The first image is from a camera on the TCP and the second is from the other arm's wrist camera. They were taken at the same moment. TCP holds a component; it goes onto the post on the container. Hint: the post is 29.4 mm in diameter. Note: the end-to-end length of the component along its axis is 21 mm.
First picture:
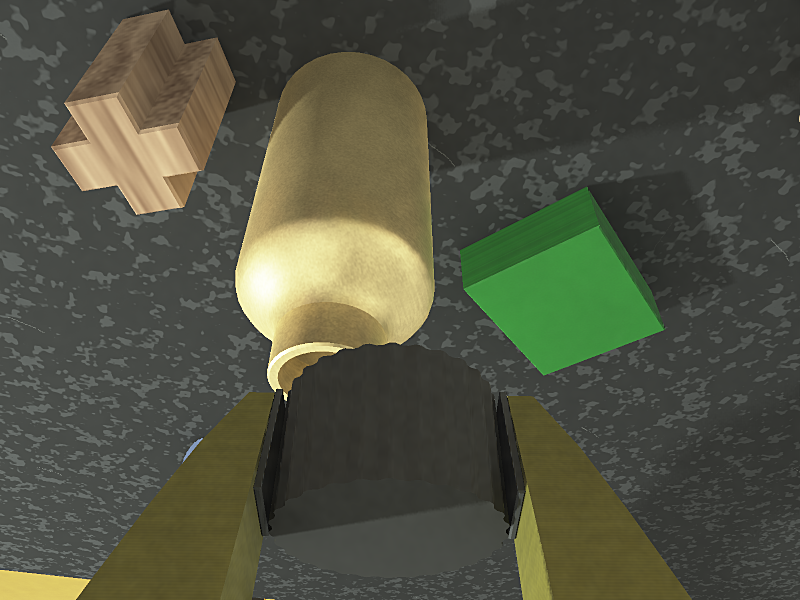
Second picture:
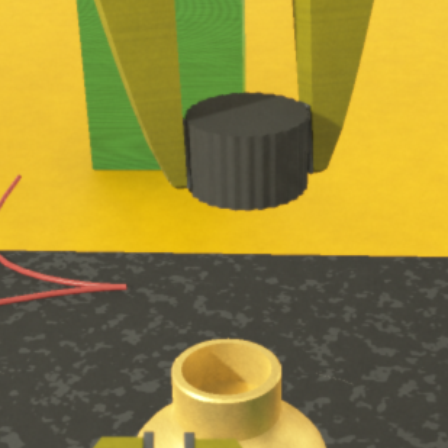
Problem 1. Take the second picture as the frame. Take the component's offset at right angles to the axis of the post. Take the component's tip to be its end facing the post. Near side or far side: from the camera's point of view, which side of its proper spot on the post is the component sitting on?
Far side
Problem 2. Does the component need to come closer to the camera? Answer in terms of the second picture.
Yes.
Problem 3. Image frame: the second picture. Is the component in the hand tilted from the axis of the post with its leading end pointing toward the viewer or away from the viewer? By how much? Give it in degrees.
0°
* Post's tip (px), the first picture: x=326, y=381
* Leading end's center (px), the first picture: x=391, y=407
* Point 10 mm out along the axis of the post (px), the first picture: x=322, y=415
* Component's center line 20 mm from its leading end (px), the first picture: x=389, y=525
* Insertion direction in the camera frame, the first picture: [0.00, -0.73, 0.68]
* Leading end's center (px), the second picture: x=247, y=184
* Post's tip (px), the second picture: x=226, y=368
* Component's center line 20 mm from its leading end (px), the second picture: x=246, y=118
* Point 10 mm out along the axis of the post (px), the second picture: x=225, y=336
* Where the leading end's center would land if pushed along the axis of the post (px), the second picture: x=248, y=286
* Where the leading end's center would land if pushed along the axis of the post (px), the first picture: x=393, y=266
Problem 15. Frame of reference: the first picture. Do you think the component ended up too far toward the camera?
Yes
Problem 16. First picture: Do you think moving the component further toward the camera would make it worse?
Yes
